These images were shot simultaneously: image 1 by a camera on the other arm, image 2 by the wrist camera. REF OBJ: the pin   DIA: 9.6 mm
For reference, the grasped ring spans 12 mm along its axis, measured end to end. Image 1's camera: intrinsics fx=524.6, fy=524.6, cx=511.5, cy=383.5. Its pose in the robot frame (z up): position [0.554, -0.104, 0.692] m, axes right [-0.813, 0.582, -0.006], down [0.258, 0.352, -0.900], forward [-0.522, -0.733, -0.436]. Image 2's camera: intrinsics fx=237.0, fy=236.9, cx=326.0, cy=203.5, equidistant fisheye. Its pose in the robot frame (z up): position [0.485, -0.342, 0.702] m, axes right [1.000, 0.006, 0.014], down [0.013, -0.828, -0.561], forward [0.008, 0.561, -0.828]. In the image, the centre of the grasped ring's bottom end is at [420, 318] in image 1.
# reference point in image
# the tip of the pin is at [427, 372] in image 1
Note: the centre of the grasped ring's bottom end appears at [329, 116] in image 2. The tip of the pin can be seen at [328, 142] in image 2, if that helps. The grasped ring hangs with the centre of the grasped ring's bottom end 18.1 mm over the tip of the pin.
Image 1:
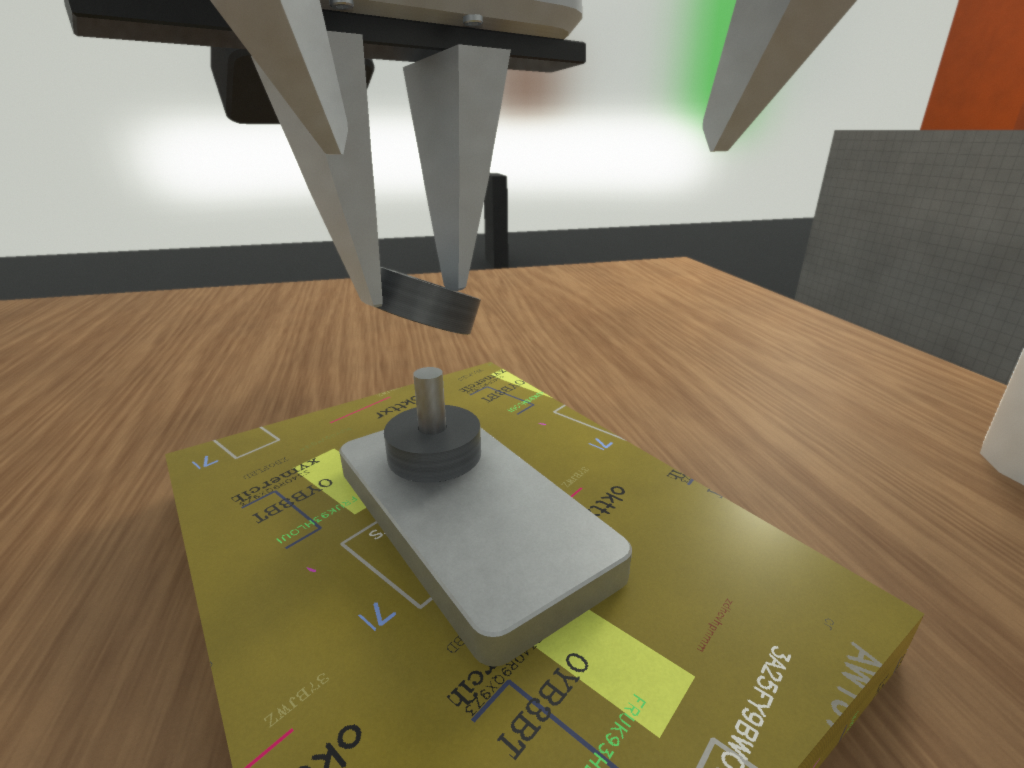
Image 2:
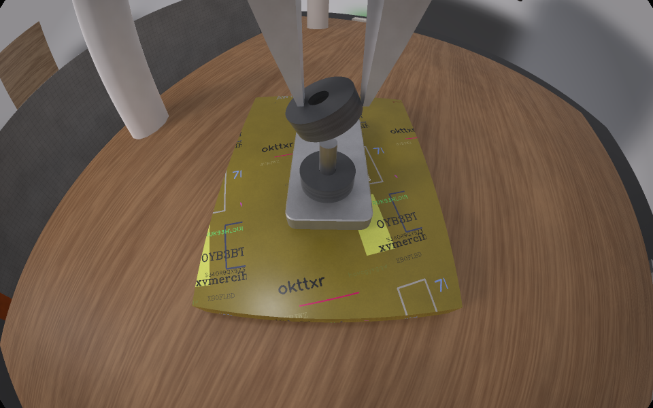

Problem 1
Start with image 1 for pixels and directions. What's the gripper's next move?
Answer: Tilt the grasped ring's tail end 21° left and 13° towards the camera, pivoting on its lower end. Shift the grasped ring 0.9 mm right and 2.0 mm towards the camera. Then slide it straight on.
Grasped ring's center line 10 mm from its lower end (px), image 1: [429, 288]
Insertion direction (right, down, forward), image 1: [0.01, 0.90, 0.44]
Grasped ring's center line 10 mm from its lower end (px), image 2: [319, 100]
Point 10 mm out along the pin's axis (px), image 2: [328, 127]
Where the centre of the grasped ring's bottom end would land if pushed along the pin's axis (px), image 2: [328, 145]
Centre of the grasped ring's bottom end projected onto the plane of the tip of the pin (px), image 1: [425, 370]
